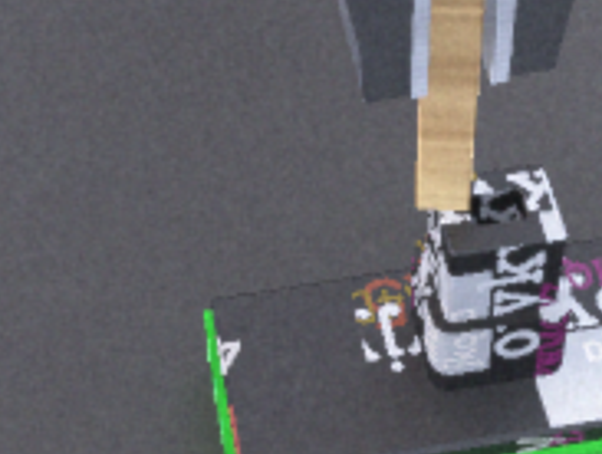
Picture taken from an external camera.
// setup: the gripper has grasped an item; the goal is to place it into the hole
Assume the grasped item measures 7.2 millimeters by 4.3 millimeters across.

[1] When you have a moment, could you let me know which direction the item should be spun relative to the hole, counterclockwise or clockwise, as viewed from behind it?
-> Counterclockwise
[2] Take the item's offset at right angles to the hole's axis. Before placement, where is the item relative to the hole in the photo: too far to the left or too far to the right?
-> It's too far to the left.
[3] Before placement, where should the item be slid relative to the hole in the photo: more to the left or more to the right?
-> It should be slid more to the right.
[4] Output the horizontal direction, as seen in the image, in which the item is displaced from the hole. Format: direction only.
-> left
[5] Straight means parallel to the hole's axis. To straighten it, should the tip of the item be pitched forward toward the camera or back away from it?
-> The tip should be pitched forward toward the camera.
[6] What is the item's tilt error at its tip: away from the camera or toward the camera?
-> The tip is off by 7° away from the camera.
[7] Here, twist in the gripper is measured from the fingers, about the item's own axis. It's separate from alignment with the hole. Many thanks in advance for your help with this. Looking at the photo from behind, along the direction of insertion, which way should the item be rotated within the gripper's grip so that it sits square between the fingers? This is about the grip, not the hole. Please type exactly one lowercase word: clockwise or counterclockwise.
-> counterclockwise
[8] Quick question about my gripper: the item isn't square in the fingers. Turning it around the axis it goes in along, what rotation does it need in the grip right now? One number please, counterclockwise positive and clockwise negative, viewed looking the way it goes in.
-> 15°
